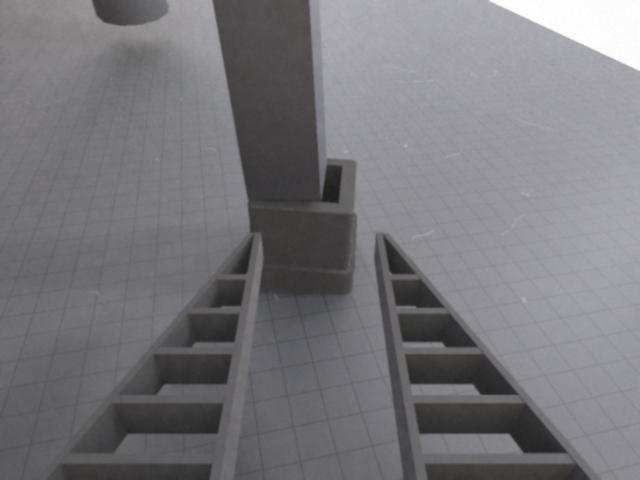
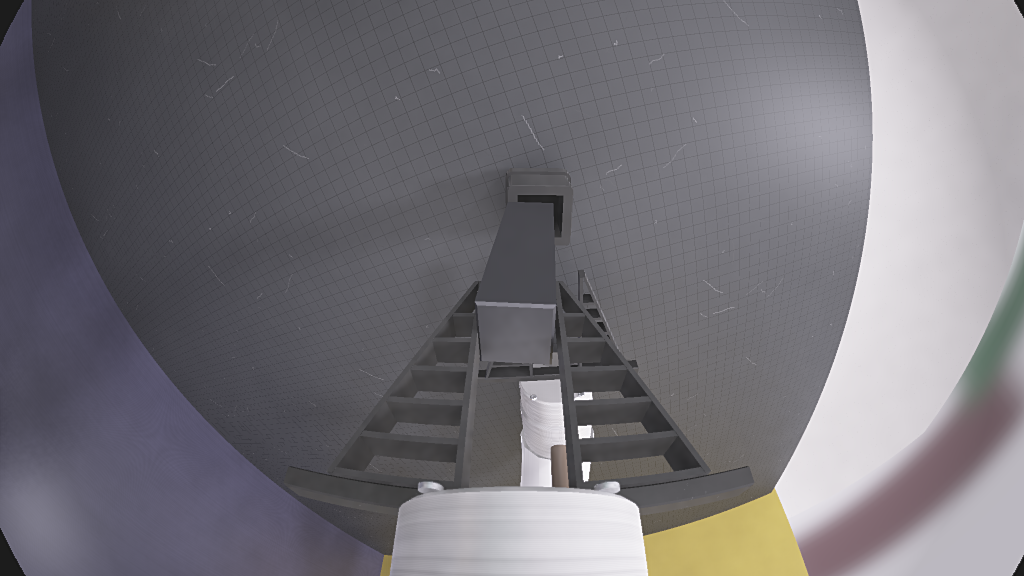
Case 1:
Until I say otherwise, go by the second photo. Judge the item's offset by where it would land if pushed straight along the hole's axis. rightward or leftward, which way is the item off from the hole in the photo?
leftward
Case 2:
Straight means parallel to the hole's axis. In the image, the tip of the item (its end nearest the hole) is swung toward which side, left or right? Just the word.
right
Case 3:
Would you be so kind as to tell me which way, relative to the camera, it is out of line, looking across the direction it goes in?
Away from the camera
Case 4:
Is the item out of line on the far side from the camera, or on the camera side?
On the far side from the camera, 2.7 mm.
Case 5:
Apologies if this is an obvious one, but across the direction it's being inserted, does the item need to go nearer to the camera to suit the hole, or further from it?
nearer
